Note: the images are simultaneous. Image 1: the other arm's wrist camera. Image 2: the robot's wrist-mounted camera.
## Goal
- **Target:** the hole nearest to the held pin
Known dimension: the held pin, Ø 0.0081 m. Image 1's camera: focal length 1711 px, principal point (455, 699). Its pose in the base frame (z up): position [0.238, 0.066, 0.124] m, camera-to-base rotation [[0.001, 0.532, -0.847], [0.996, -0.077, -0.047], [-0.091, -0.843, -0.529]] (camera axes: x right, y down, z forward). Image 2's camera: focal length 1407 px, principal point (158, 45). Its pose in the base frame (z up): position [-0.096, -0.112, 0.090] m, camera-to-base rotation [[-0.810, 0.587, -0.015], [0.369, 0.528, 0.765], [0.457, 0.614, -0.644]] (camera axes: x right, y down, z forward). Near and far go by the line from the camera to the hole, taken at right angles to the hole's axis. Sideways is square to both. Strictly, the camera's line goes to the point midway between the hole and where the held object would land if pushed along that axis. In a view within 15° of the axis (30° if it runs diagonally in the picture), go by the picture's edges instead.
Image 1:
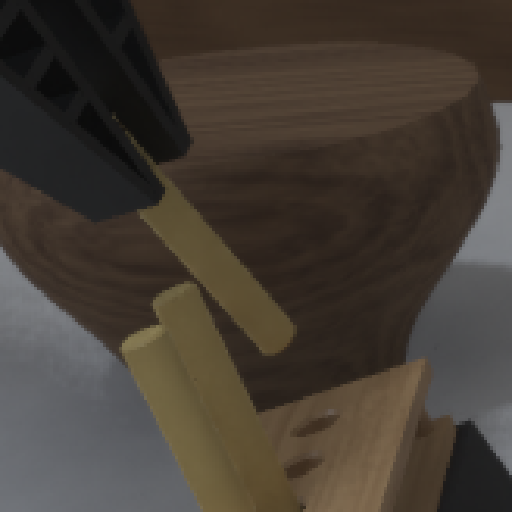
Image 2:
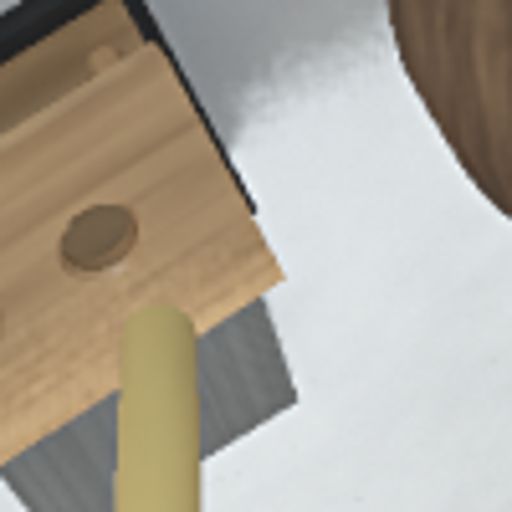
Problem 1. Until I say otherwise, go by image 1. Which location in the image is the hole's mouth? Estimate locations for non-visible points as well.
(317, 422)
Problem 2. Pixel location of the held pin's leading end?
(280, 340)
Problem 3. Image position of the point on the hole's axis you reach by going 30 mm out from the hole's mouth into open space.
(253, 284)
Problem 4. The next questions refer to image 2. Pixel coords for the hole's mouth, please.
(103, 242)
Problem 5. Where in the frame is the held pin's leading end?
(158, 331)
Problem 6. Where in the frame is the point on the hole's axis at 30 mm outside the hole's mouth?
(199, 402)
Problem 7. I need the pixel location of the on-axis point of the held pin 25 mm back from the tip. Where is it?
(158, 499)
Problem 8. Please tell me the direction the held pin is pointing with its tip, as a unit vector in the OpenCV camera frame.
[0.00, -0.45, 0.90]
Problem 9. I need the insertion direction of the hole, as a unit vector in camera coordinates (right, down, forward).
[-0.36, -0.43, 0.83]
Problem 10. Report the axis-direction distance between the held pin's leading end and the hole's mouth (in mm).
18 mm
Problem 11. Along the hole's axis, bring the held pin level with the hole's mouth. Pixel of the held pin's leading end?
(104, 241)
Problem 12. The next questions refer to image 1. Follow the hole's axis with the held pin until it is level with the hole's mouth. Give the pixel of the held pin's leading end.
(317, 422)
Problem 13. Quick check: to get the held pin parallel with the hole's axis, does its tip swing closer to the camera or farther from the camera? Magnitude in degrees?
closer, 15.0°
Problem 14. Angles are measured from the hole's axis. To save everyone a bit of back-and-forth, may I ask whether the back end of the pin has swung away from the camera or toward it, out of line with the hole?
Toward
